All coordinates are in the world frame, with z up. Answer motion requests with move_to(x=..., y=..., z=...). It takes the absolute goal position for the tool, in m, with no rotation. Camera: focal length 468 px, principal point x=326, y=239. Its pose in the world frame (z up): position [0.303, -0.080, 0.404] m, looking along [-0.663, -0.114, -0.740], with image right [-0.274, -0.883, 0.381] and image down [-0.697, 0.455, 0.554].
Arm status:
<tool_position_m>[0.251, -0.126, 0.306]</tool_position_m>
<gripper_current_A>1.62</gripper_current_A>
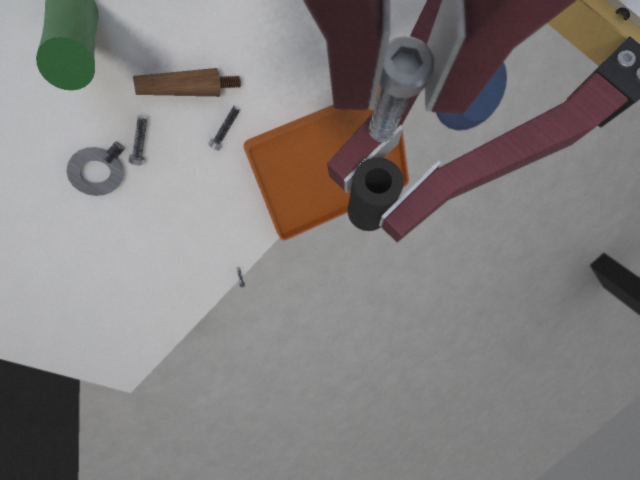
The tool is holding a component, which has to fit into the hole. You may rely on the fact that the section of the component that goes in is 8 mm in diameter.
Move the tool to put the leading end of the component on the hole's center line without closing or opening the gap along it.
move_to(x=0.245, y=-0.121, z=0.314)
